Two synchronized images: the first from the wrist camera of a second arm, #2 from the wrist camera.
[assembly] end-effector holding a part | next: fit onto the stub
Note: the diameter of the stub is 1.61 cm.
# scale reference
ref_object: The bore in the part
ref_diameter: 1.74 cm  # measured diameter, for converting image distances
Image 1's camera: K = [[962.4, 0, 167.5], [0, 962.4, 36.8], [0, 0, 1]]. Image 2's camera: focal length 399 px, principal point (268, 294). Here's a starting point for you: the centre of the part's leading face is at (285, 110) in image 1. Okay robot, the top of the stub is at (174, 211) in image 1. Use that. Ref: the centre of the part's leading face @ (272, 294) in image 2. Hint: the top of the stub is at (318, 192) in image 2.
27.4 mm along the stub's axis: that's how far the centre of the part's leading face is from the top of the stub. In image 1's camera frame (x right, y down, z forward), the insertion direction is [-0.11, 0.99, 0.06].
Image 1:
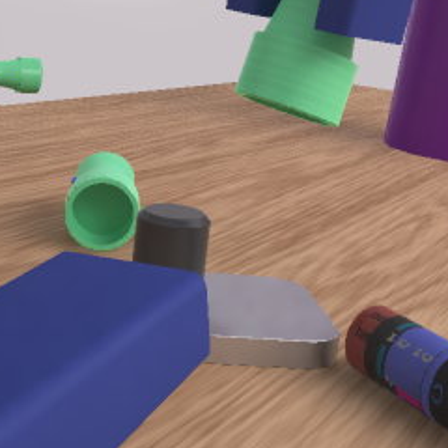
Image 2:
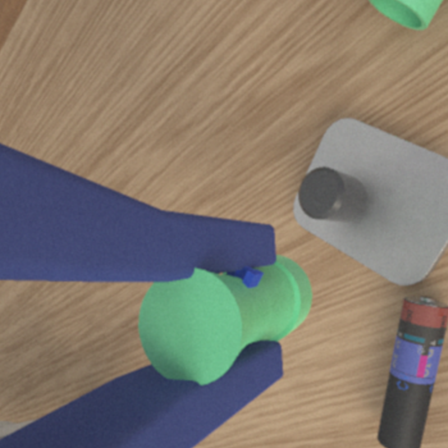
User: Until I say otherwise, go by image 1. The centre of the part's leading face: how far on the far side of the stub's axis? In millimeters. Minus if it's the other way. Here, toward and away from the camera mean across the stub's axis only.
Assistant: -21
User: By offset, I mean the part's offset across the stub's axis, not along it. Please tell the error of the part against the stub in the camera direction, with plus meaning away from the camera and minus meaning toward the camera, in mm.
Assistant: -21 mm
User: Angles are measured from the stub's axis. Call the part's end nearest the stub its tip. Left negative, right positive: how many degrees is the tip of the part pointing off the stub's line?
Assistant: -12.7°
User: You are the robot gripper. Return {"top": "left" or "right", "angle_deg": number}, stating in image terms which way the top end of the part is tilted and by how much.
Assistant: {"top": "right", "angle_deg": 12.7}
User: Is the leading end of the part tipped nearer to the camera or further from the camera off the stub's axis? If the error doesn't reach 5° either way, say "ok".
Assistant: Nearer
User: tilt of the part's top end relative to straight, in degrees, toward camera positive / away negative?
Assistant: -10.0°
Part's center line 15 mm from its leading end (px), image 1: (310, 36)
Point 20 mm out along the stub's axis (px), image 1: (184, 120)
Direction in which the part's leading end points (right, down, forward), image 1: [-0.34, 0.94, -0.09]
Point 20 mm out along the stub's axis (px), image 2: (283, 184)
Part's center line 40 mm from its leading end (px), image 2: (198, 323)
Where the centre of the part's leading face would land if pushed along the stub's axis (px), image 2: (321, 286)
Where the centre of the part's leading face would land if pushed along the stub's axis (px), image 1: (269, 249)
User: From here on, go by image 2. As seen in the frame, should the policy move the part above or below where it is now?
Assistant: Above
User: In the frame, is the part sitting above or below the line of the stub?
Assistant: Below
